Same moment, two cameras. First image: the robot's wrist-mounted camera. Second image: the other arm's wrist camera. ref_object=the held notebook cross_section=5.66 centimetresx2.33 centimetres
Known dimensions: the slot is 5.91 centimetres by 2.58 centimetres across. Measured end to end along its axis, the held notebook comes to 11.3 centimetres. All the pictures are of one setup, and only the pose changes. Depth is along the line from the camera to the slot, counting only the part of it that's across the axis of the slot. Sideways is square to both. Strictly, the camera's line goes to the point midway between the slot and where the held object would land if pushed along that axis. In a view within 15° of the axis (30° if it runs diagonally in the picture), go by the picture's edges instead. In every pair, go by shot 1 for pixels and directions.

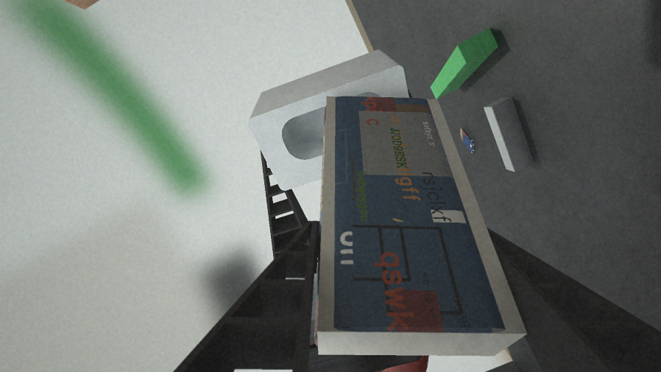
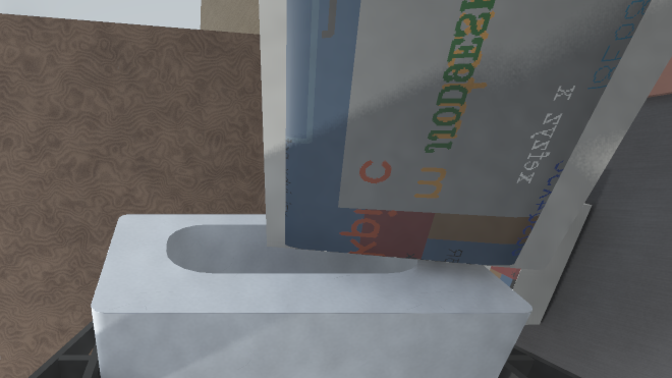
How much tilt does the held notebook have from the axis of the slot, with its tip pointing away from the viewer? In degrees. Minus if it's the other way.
-13
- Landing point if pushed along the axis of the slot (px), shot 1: (376, 112)
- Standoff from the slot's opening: 5 mm

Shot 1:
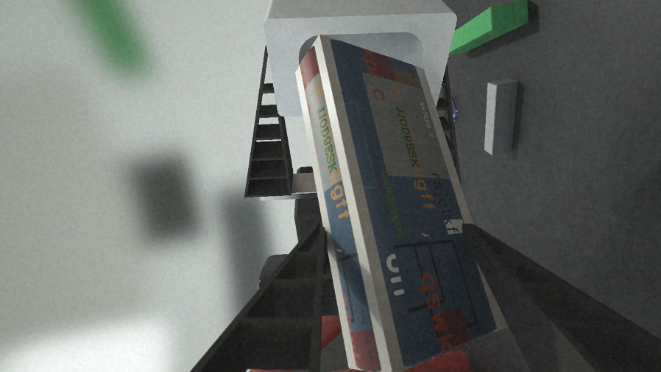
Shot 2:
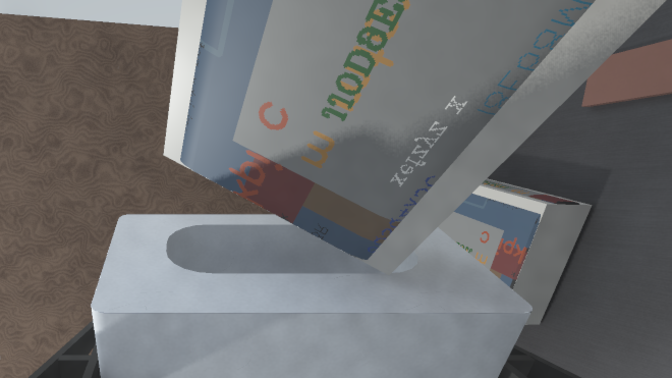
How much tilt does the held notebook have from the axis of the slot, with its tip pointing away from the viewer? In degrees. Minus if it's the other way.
-28
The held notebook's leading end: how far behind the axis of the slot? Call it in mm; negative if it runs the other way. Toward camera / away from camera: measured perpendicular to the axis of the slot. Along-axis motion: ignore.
-3
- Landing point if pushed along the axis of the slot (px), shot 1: (358, 56)
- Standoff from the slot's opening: 15 mm

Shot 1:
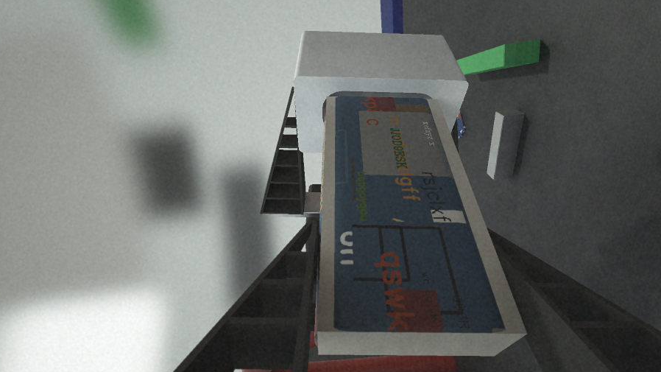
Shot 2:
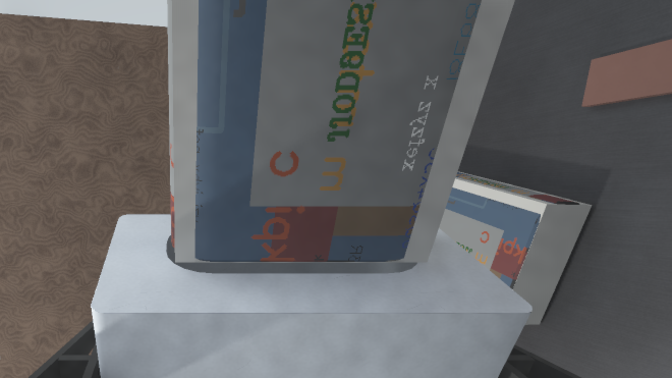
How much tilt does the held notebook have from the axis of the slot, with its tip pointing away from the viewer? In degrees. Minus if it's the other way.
0
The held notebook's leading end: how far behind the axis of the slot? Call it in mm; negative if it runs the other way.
0
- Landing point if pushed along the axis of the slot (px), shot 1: (378, 114)
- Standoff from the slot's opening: 2 mm
